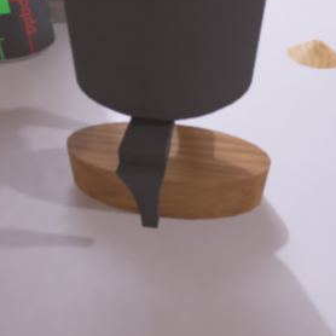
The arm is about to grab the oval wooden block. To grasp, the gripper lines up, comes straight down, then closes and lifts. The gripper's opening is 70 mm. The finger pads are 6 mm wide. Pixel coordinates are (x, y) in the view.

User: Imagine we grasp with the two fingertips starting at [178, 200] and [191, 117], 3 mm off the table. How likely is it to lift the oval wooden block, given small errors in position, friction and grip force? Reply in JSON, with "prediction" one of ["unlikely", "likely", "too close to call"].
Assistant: {"prediction": "unlikely"}
